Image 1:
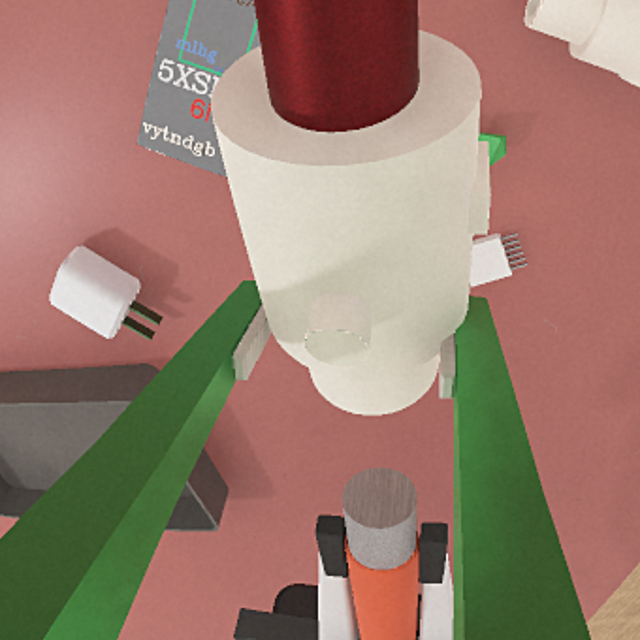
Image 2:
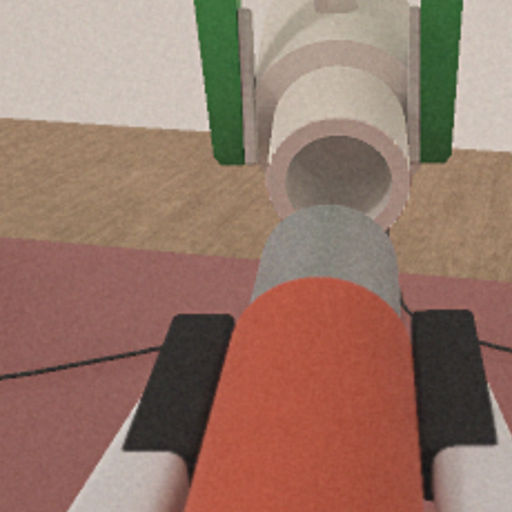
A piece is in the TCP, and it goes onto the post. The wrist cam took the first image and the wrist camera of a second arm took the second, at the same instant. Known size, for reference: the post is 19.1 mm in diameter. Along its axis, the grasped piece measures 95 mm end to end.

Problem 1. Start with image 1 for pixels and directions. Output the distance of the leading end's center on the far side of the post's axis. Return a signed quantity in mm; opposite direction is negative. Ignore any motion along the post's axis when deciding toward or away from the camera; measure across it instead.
4.3
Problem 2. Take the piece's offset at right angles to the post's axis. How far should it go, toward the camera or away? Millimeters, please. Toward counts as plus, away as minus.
+4.3 mm
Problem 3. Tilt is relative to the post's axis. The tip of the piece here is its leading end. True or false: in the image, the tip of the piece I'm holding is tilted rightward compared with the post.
True
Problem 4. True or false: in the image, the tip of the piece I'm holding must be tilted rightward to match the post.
False
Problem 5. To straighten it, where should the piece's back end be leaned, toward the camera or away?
It should be leaned away from the camera.
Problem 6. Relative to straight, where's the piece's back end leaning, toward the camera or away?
It's leaning toward the camera.
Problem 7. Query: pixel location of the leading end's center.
[373, 359]
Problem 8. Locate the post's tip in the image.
[379, 497]
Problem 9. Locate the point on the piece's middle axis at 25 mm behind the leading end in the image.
[364, 281]
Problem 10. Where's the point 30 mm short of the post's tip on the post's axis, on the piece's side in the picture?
[375, 426]
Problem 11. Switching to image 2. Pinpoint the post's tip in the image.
[329, 269]
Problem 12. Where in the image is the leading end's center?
[338, 185]
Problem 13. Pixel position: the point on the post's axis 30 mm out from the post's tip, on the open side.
[336, 194]
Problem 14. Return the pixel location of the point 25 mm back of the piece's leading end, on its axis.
[339, 123]
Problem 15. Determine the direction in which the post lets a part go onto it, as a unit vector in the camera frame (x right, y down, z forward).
[0.00, 0.52, -0.85]
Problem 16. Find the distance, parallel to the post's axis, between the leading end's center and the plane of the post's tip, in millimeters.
46.8 mm
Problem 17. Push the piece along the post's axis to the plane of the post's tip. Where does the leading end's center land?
[328, 297]
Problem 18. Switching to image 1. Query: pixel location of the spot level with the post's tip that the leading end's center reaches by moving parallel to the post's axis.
[380, 483]
